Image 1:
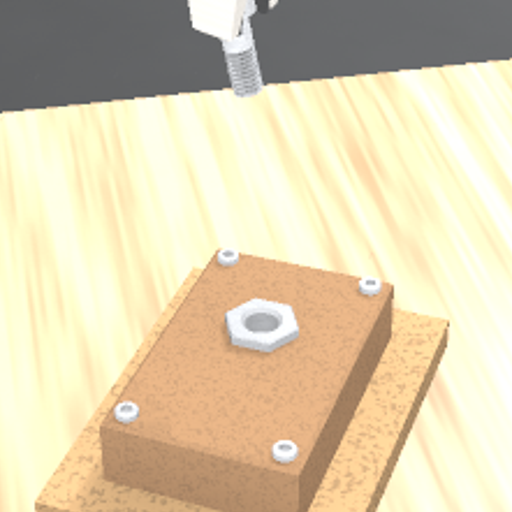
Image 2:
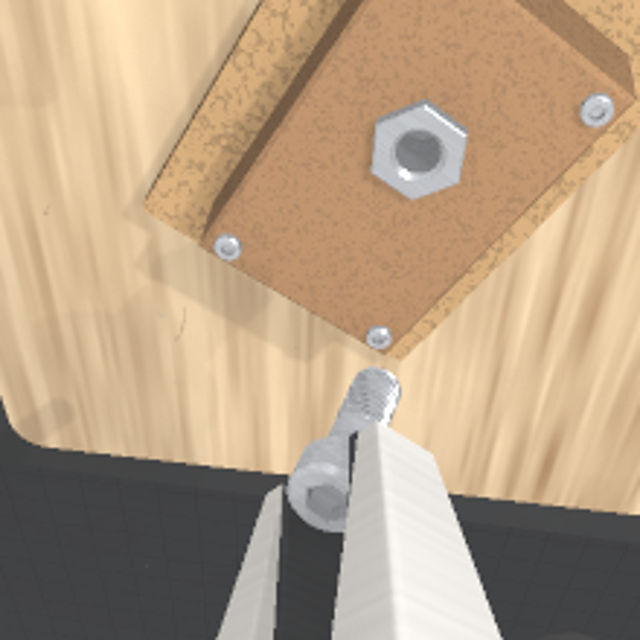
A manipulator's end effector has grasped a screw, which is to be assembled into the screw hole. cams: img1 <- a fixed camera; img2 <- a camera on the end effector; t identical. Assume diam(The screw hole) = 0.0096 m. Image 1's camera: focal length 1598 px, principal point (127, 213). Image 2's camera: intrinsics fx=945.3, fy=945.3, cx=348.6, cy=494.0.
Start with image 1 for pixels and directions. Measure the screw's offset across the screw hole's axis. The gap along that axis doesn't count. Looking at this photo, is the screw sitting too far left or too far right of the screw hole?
It's sitting too far left.

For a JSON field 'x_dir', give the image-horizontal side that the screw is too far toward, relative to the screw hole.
left

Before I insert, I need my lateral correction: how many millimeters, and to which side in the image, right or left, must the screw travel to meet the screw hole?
2.9 mm, right

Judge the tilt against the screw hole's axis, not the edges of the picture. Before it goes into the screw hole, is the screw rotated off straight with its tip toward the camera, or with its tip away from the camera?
It's rotated with its tip toward the camera.

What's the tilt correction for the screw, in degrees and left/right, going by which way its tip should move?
11° left

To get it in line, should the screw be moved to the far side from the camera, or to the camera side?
To the camera side, 1.2 mm.

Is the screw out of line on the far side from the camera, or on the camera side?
On the far side from the camera, 1.2 mm.

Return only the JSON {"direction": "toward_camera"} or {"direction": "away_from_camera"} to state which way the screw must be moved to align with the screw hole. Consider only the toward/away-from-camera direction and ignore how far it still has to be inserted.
{"direction": "toward_camera"}
